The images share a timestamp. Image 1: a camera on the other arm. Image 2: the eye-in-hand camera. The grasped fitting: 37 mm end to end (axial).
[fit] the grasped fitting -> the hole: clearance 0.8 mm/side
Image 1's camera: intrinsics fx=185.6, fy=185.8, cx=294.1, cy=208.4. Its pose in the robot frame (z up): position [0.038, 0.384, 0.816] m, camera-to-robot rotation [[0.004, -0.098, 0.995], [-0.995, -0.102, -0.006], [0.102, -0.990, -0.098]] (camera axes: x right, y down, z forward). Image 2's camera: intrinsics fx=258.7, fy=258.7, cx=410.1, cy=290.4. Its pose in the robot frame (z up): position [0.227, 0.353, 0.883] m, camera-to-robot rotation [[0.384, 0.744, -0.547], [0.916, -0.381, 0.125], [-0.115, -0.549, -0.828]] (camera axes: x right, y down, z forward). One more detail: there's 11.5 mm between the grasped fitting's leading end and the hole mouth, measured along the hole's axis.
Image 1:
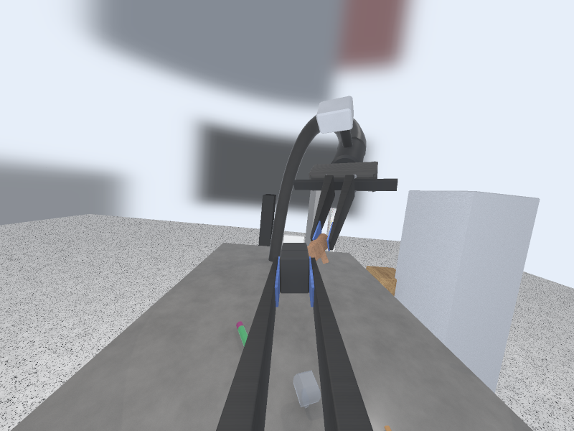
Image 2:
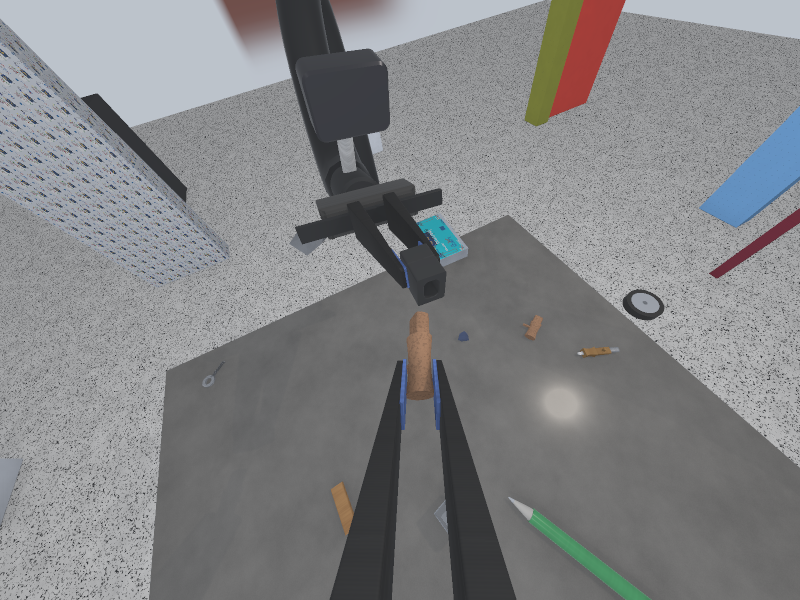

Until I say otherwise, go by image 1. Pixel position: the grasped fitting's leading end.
(311, 254)

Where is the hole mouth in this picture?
(294, 257)

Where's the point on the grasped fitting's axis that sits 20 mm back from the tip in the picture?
(319, 246)

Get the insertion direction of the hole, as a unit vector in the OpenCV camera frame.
[0.00, 0.16, -0.99]

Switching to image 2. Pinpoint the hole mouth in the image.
(431, 289)

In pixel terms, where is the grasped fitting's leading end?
(418, 317)

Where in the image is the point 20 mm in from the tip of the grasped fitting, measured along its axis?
(419, 356)

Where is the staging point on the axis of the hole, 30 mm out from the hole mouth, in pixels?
(460, 336)

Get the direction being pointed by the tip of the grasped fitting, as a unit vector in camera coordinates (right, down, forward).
[0.01, -0.80, 0.60]

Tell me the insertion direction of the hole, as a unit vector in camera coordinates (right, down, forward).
[-0.39, -0.71, 0.59]

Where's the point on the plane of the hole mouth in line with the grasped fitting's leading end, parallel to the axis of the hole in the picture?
(409, 300)

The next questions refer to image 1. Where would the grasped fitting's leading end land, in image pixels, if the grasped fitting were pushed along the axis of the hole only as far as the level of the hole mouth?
(313, 261)

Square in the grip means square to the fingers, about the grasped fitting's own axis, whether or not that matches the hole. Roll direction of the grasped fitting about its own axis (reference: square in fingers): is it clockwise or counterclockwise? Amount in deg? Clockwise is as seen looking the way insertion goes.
Clockwise, 23°

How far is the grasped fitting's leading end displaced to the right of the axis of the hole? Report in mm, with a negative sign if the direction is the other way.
12.0

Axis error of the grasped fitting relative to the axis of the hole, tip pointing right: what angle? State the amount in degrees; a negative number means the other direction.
-23

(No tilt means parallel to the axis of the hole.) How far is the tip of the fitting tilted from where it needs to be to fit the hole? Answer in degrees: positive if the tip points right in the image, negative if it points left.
-23°

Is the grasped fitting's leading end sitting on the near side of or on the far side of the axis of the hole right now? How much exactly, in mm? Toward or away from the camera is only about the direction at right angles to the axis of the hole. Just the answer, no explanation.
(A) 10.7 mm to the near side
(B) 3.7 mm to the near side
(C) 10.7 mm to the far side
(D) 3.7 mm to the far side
D

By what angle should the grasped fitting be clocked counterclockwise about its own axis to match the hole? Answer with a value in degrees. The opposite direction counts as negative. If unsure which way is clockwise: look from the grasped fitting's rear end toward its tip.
23

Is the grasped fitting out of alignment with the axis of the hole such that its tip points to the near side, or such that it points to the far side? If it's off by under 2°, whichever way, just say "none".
Near side

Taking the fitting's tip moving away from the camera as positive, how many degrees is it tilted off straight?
-6°

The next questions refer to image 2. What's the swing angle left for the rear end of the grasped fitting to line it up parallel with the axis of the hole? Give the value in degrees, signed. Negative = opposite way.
-23

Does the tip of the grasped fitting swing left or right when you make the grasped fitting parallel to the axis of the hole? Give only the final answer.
Left
